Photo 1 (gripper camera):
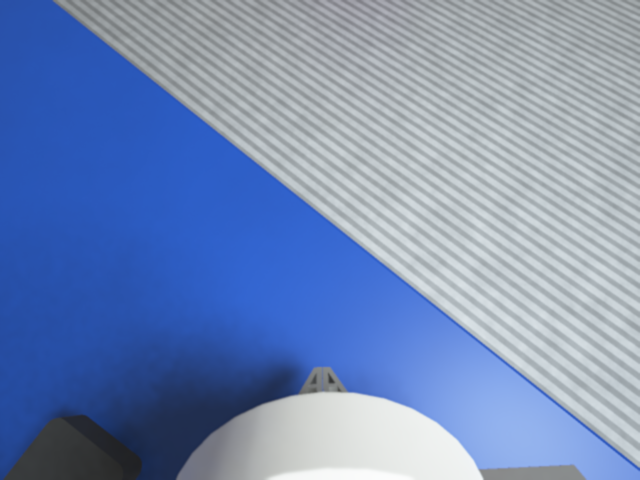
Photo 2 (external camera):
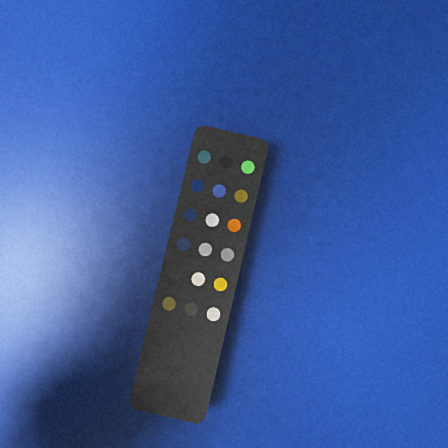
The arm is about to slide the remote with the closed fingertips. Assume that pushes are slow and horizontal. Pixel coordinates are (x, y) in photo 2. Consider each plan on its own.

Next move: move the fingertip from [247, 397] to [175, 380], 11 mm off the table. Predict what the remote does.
It slides, and turns clockwise by about 15° (seen from above).

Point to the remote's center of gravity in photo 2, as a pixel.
[201, 270]

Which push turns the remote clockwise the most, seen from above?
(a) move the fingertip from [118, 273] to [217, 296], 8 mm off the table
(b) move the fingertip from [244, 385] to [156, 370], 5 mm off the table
(b)

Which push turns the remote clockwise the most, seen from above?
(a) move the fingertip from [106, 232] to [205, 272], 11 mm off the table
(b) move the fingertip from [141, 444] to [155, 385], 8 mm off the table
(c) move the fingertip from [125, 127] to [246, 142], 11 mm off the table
(c)

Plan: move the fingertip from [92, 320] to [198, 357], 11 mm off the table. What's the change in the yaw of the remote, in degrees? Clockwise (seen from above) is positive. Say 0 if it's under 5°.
-22

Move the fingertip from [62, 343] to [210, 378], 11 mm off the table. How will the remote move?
It slides, and turns counterclockwise by about 25° (seen from above).

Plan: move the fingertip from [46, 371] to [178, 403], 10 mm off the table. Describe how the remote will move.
It slides, and turns counterclockwise by about 15° (seen from above).

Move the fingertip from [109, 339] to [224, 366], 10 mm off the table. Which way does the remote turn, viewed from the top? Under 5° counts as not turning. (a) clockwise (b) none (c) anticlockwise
c

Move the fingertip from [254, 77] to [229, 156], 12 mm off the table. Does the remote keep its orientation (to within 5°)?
Yes.

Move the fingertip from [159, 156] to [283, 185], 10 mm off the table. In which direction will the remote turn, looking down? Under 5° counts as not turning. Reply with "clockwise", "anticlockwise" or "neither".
clockwise
